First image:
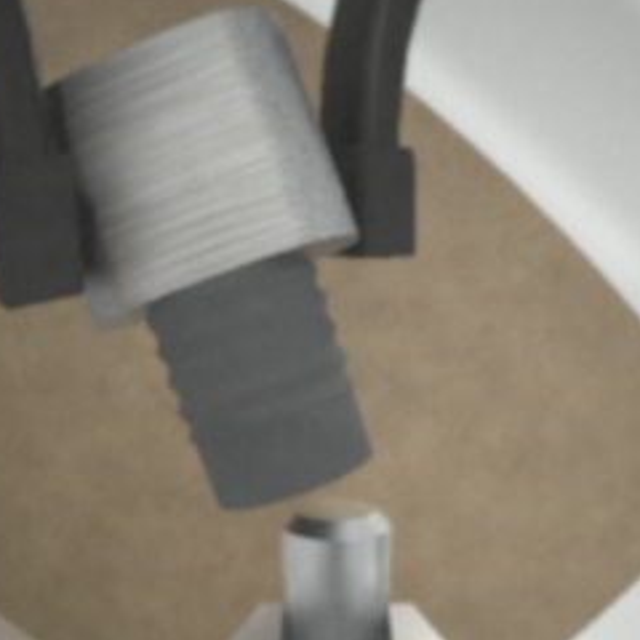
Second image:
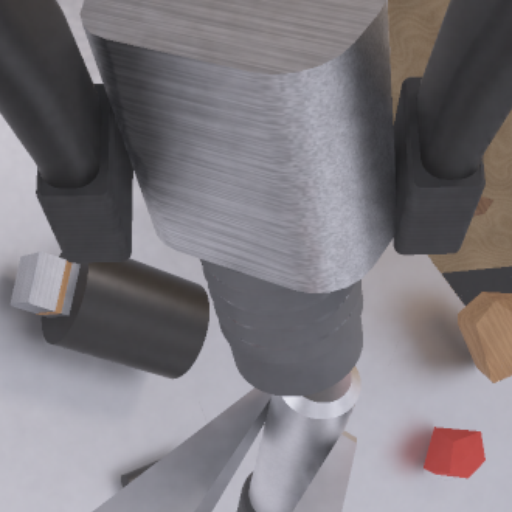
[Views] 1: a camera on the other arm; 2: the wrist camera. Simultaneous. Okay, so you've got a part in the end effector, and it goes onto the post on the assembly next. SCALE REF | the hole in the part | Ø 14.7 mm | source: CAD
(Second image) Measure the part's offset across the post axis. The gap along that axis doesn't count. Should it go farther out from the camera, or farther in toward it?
Farther in toward the camera, 1.6 mm.
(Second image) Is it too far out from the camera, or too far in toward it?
Too far out from the camera, 1.6 mm.
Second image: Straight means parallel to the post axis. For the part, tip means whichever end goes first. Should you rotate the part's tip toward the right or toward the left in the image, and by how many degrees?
Toward the left, 17°
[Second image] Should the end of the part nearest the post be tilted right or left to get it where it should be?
left
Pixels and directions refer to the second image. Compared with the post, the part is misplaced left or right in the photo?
Left
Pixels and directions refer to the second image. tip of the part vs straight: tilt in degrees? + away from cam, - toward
-5°
